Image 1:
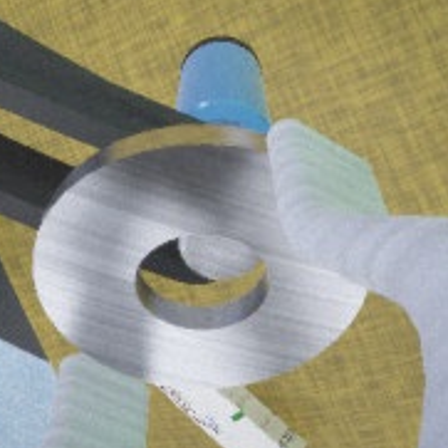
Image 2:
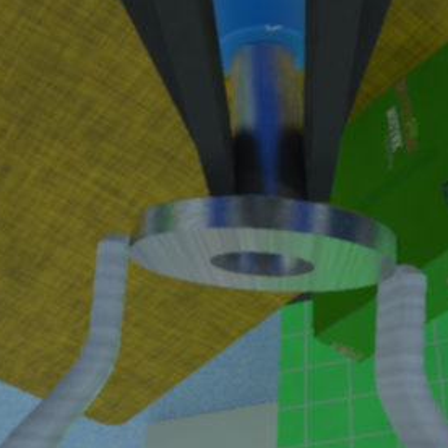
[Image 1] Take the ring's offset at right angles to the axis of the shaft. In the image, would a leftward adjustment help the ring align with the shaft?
No
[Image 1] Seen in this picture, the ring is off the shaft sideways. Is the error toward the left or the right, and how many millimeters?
Toward the left, 3.4 mm
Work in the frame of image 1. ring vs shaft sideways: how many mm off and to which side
3.4 mm, left
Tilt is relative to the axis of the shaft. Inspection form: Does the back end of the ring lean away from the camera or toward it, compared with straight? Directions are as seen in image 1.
The back end leans 7° away from the camera.
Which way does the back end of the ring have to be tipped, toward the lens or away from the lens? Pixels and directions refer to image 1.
Toward the lens
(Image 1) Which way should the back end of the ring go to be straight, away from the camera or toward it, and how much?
Toward the camera, 7 degrees.
